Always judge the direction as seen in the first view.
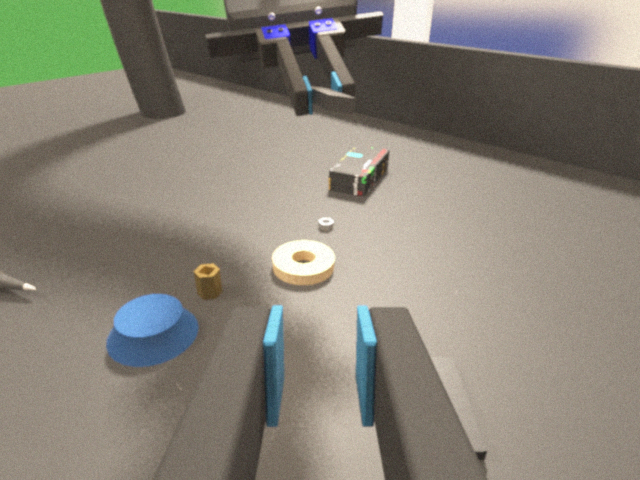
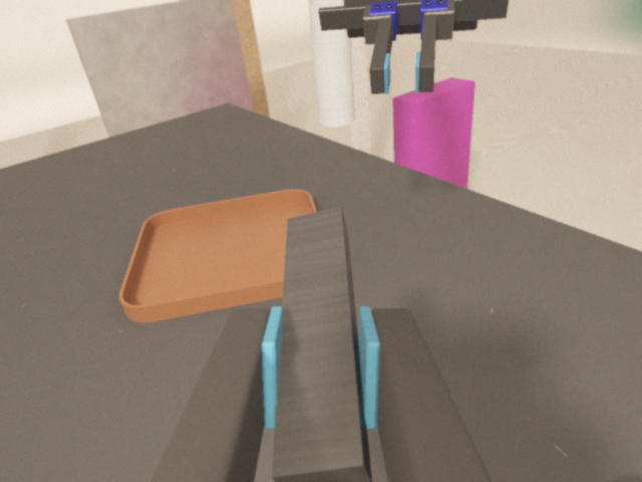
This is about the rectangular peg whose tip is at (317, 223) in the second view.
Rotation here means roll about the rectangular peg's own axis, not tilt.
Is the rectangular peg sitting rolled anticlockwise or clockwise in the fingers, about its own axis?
Clockwise

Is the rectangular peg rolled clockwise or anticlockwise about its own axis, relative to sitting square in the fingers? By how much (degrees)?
Clockwise, 15°
